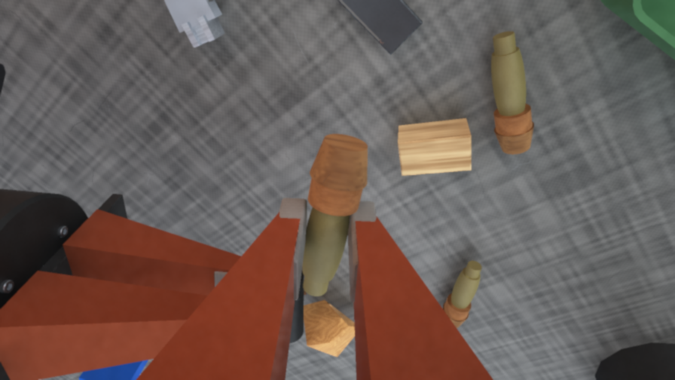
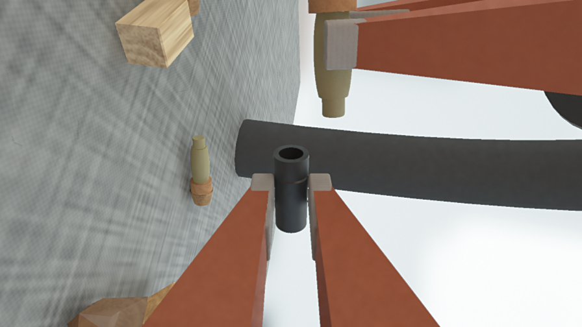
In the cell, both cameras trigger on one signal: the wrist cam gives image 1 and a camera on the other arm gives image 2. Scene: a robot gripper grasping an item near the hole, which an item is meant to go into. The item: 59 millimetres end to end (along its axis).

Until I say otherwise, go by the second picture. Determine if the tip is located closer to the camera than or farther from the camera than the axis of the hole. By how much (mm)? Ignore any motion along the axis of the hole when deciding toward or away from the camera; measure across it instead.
Farther, 13.5 mm
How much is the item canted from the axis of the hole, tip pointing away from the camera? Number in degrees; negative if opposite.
-8
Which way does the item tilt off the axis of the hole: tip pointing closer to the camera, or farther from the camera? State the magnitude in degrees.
Closer, 8 degrees
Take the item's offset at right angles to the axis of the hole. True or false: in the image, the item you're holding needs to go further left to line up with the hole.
True
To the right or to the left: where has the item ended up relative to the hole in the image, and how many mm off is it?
To the right, 15.9 mm
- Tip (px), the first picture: (314, 288)
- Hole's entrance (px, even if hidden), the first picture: (287, 275)
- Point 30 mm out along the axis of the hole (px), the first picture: (286, 217)
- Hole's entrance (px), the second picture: (291, 153)
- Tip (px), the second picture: (333, 115)
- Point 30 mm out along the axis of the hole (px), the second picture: (291, 75)
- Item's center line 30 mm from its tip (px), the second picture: (332, 34)
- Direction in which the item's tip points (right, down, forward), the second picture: [0.06, 0.92, 0.40]
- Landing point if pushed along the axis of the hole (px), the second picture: (331, 138)
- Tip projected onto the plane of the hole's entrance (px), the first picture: (314, 307)
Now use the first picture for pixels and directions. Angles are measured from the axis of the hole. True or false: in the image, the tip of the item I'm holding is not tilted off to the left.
False
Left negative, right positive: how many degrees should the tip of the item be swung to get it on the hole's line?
8°
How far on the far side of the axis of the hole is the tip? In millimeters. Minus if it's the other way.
-17.8
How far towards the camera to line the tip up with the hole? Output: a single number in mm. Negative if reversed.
-17.8
